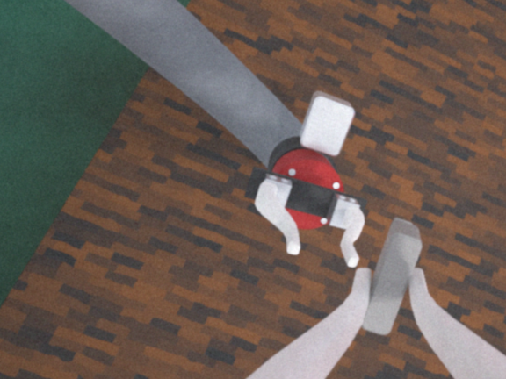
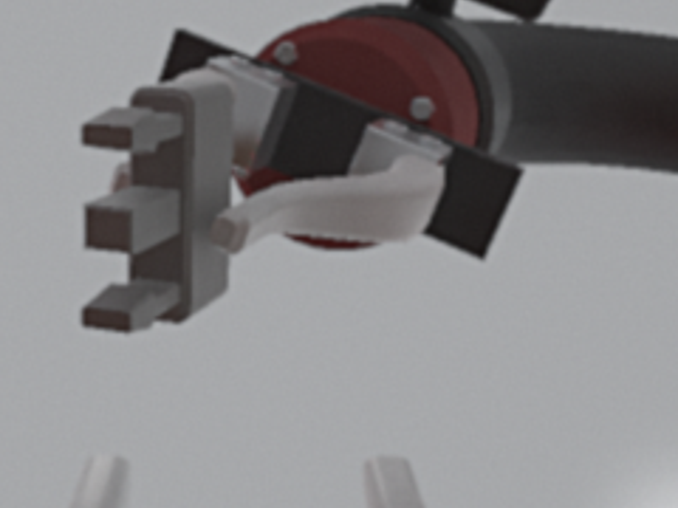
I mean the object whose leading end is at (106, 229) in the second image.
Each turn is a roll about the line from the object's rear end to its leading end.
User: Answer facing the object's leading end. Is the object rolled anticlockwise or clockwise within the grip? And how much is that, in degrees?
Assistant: 19 deg anticlockwise
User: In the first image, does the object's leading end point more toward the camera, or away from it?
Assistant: Away
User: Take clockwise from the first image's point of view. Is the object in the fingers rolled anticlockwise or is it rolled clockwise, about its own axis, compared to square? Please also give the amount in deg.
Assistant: 19 deg clockwise
